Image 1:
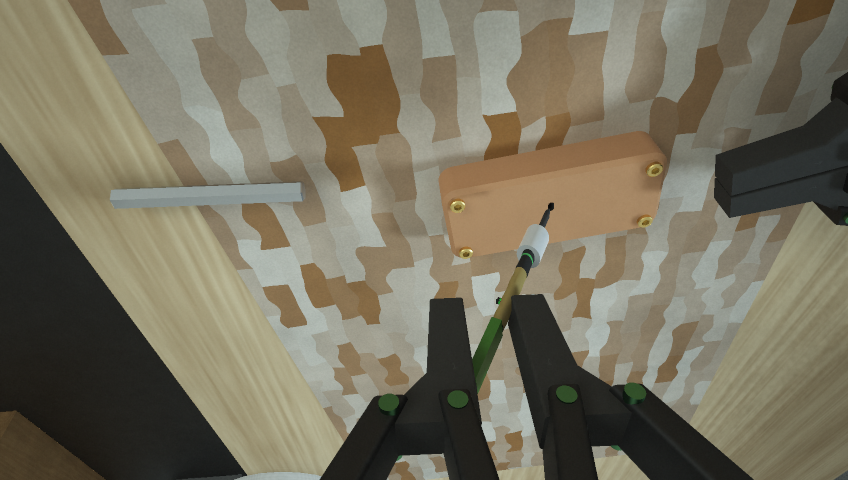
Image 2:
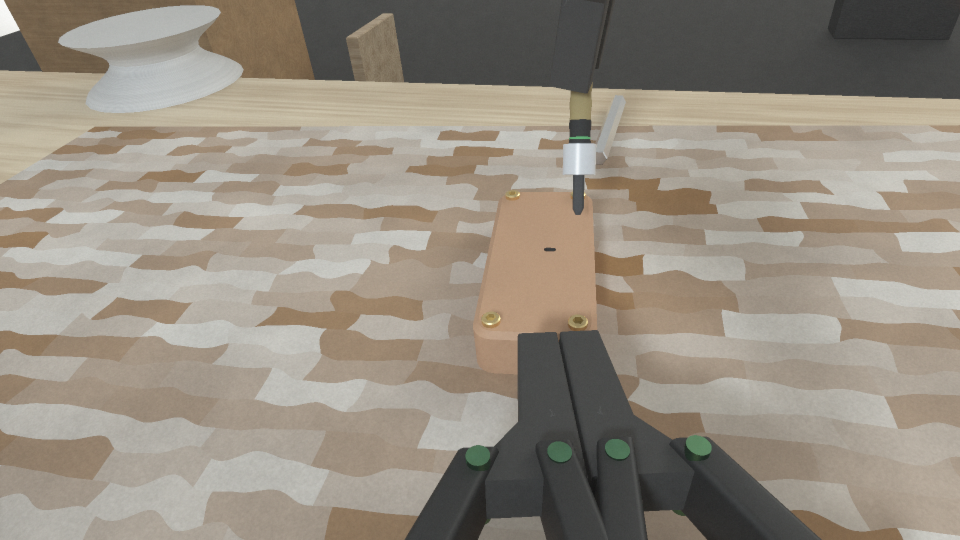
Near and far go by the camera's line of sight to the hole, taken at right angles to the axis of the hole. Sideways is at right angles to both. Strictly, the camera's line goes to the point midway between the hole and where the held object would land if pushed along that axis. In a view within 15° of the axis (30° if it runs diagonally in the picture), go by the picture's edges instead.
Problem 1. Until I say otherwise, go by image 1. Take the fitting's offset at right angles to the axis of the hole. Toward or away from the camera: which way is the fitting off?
Toward the camera

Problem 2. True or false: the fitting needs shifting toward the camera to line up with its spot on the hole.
False

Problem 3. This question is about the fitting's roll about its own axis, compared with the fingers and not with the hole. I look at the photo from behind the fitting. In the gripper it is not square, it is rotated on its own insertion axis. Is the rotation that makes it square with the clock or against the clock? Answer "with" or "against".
with

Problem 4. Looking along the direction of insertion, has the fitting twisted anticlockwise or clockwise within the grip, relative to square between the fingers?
anticlockwise

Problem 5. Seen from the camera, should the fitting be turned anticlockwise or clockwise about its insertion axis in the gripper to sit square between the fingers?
Clockwise

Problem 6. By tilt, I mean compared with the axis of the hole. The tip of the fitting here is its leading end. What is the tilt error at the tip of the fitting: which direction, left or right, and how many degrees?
Right, 29°

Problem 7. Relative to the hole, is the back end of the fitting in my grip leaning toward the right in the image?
No

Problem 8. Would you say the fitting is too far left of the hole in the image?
Yes

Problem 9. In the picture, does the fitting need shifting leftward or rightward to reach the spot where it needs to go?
It needs shifting rightward.
